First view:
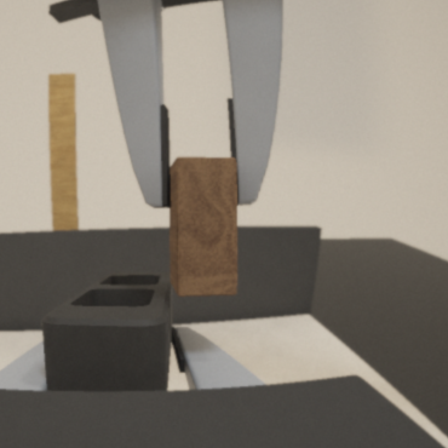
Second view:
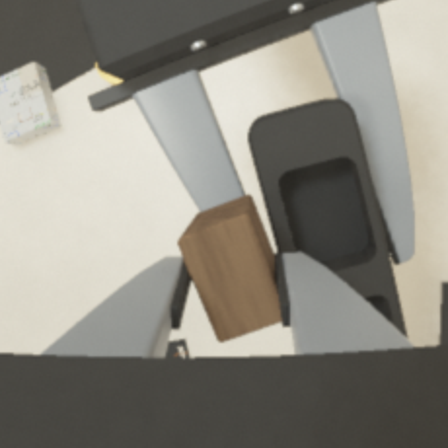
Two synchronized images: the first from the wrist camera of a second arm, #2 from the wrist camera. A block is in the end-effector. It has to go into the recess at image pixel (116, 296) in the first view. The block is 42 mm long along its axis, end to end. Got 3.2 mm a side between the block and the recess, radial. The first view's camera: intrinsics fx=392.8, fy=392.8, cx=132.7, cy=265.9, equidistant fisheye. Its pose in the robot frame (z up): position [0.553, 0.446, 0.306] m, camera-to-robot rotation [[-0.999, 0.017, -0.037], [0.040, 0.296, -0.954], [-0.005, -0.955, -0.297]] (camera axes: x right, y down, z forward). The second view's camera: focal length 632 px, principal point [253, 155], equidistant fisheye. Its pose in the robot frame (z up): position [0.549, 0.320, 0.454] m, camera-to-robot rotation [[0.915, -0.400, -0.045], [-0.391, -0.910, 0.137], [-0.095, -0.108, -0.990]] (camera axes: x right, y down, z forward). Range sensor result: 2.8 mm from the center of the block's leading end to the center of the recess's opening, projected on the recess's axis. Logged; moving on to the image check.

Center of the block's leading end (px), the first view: [200, 288]
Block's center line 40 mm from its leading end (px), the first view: [199, 170]
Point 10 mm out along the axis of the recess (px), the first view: [115, 267]
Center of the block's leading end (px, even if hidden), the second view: [239, 246]
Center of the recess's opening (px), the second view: [328, 217]
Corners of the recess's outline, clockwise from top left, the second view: [275, 174], [353, 153], [379, 259], [302, 280]
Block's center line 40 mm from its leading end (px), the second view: [233, 278]
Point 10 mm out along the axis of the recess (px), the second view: [331, 223]
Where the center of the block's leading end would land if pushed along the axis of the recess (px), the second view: [239, 244]
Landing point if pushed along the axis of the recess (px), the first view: [200, 296]

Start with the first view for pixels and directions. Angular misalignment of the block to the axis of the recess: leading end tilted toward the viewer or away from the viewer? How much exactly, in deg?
Away, 1°

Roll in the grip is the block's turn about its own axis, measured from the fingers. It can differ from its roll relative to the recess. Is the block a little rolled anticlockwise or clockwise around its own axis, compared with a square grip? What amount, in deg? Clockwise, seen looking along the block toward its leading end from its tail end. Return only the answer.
Anticlockwise, 19°

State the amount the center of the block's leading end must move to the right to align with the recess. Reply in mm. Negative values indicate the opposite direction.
-29.0

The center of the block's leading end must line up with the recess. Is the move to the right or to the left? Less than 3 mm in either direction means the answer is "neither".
Left

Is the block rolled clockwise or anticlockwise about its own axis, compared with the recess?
Anticlockwise
